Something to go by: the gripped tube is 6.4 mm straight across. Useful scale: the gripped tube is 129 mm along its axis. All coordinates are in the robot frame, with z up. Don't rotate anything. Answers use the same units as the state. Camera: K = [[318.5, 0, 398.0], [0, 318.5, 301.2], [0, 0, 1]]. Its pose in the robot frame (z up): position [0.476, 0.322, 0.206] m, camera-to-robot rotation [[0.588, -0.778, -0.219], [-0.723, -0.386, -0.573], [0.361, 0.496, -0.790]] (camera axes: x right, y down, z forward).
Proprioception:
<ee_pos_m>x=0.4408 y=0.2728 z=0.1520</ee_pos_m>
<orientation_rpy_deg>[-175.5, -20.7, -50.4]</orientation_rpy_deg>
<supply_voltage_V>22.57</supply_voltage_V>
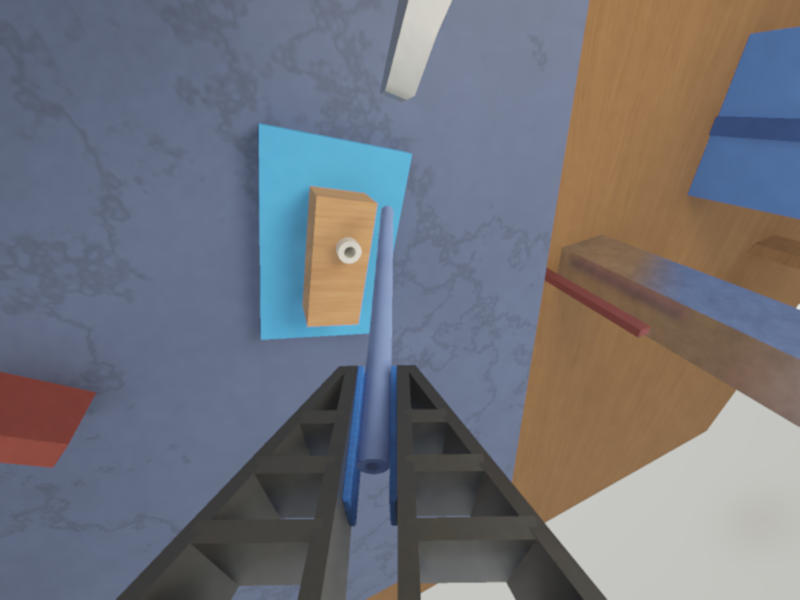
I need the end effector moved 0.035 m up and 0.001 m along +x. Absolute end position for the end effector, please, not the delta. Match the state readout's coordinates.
x=0.4418 y=0.2728 z=0.1870
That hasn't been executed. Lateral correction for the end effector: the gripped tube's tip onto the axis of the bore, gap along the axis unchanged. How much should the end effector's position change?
x=-0.0297 y=0.0011 z=0.0000
